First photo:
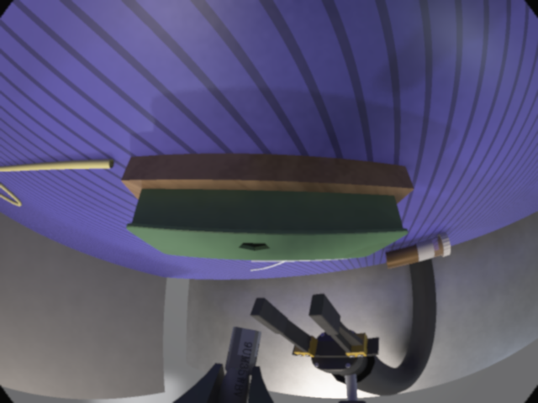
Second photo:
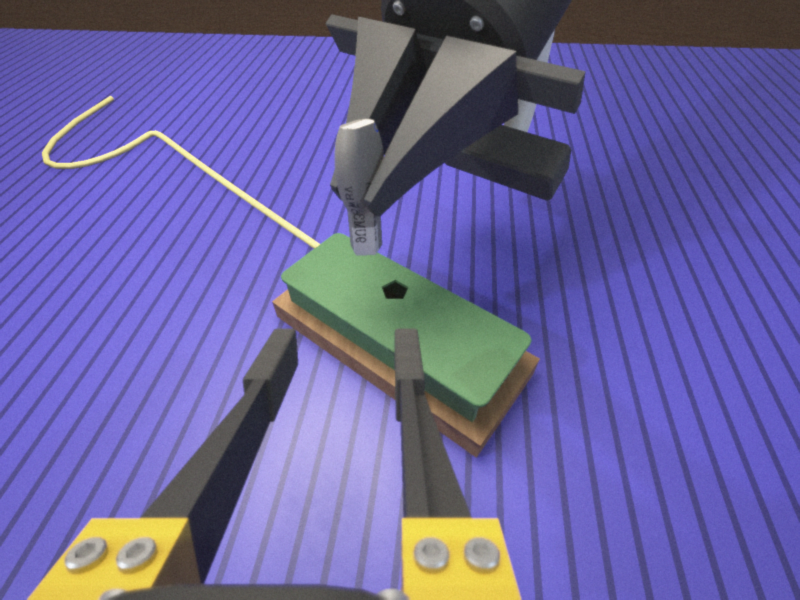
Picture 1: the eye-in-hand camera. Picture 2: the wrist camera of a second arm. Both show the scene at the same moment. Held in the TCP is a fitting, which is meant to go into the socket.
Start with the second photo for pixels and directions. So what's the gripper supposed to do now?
Tilt the fitting's tail end 13.5° closer to the camera, pivoting on its tip. Turn it 3.0° clockwise, as seen from its tail end. Shift the fitting 12.3 mm right and 9.2 mm farther from the camera. Then slide it straight in.
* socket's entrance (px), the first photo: (254, 246)
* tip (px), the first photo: (247, 328)
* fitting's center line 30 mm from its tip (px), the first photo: (235, 387)
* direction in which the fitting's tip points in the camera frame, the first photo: [0.15, -0.77, 0.62]
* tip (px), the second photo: (366, 248)
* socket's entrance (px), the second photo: (394, 290)
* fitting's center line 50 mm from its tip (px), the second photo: (357, 127)
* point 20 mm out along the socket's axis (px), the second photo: (394, 261)
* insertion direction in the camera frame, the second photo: [0.02, 0.66, 0.75]
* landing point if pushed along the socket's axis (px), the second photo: (371, 305)
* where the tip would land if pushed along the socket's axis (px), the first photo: (248, 254)
